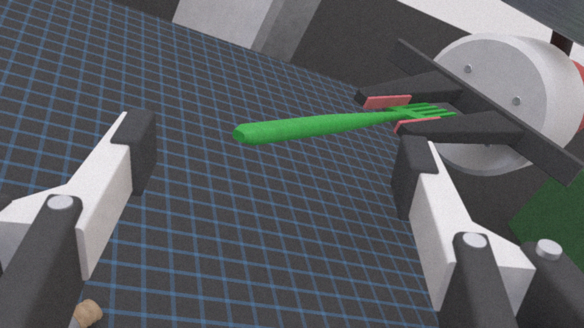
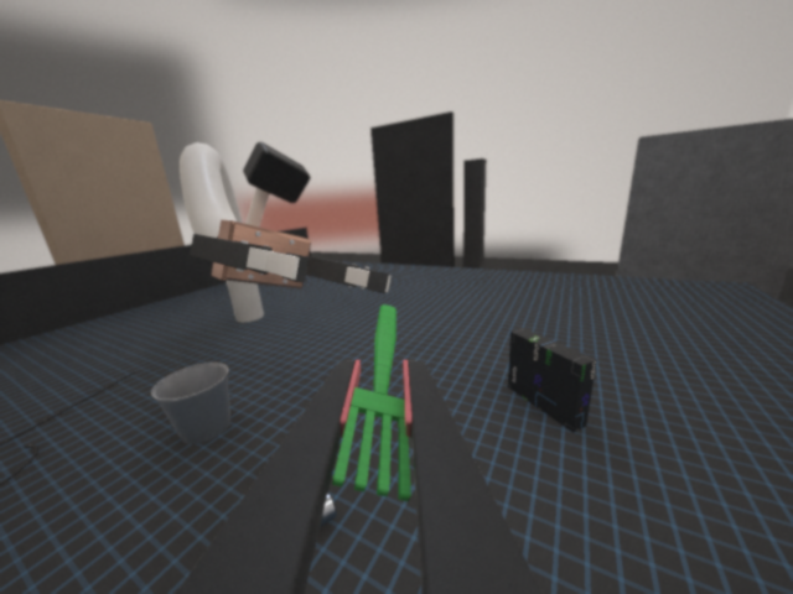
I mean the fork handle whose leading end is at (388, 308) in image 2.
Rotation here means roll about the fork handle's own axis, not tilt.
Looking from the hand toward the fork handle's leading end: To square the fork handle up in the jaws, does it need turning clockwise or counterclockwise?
counterclockwise
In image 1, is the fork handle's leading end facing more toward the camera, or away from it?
toward
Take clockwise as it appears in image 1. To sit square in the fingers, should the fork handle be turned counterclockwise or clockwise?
clockwise
